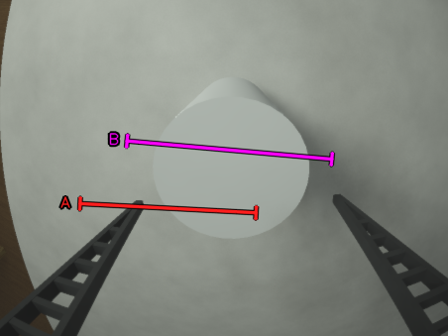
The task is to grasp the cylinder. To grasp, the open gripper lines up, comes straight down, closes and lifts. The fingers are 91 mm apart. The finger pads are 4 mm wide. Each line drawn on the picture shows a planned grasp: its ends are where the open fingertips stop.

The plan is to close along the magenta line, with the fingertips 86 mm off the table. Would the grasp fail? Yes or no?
No
